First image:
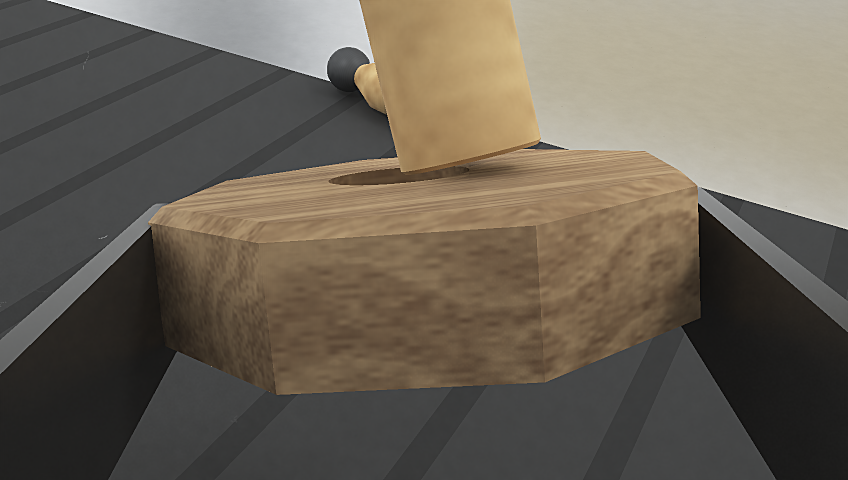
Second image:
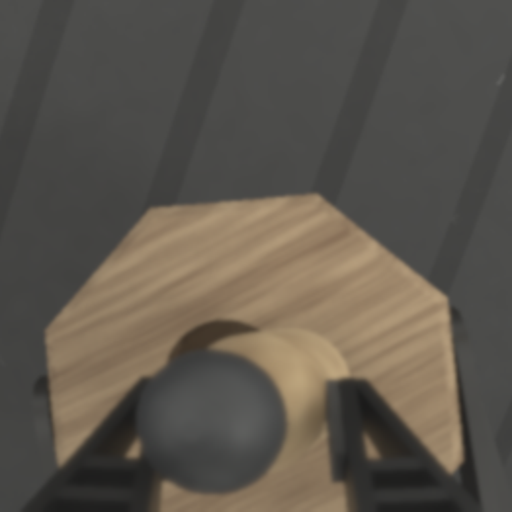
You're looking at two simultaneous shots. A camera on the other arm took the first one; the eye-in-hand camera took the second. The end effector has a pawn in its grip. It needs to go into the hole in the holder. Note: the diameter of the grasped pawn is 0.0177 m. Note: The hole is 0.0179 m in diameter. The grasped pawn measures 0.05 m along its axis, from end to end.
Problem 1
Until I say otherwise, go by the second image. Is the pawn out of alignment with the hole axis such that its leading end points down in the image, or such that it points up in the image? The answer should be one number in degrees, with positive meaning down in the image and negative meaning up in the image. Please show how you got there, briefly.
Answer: Leading end at (290, 387)
50 mm back along its center line: (192, 430)
If it were straight, that would be at (275, 449)
The difference has a component of 16.1 px up in the image
At about 9.72 px/mm, that's 16.1 / 9.72 = 1.7 mm
Its tail end leans asin(1.7 / 50) = 2° that way, so its leading end points down in the image
=> 2
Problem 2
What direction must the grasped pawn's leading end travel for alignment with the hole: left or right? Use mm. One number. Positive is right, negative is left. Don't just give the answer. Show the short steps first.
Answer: Leading end at (290, 387), hole at (225, 379)
Gap along the axis ≈ 1.6 mm
Pushed straight in, it lands at (290, 386)
Its miss has a component of 65.6 px right
Scale that way ≈ 6.89 px/mm
Offset = 65.6 / 6.89 = 9.5 mm
=> -9.5
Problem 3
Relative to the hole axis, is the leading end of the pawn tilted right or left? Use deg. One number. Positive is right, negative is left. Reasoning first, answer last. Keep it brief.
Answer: Leading end at (290, 387)
50 mm back along its center line: (192, 430)
If it were straight, that would be at (275, 449)
The difference has a component of 83.9 px left
At about 10.2 px/mm, that's 83.9 / 10.2 = 8.2 mm
Its tail end leans asin(8.2 / 50) = 9° that way, so its leading end points right
=> 9
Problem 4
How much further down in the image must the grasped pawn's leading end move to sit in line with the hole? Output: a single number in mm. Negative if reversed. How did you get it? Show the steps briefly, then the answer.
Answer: Leading end at (290, 387), hole at (225, 379)
Gap along the axis ≈ 1.6 mm
Pushed straight in, it lands at (290, 386)
Its miss has a component of 6.6 px down in the image
Scale that way ≈ 6.66 px/mm
Offset = 6.6 / 6.66 = 1.0 mm
=> -1.0
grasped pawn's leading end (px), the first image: (471, 158)
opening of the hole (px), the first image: (399, 175)
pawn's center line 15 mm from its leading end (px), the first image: (443, 38)
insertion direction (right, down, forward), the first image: [0.08, 0.98, 0.18]
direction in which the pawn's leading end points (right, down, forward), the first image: [0.23, 0.96, 0.12]
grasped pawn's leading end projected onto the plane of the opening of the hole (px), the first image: (472, 171)
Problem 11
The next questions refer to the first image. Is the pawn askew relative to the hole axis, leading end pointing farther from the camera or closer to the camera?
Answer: closer
